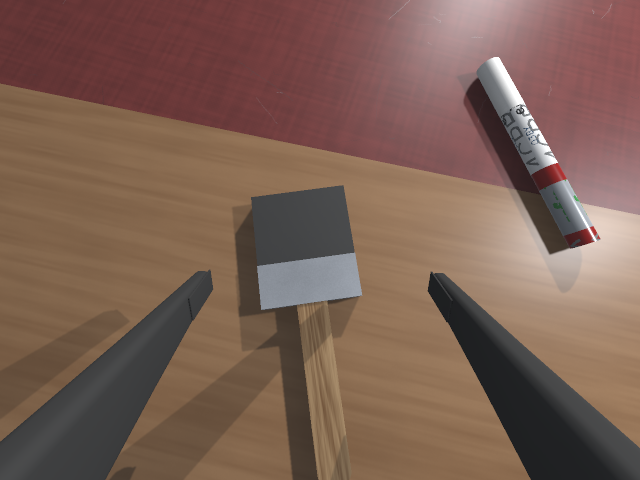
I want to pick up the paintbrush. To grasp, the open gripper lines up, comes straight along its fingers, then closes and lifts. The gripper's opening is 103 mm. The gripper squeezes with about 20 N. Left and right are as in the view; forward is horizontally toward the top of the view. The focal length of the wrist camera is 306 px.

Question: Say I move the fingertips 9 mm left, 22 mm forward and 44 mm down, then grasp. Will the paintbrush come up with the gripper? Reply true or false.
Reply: true

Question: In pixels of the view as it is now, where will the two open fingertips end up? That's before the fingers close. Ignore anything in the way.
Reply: (224, 251) and (387, 252)

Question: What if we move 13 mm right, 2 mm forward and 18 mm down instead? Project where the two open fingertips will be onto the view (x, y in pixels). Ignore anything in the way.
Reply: (249, 280) and (442, 281)
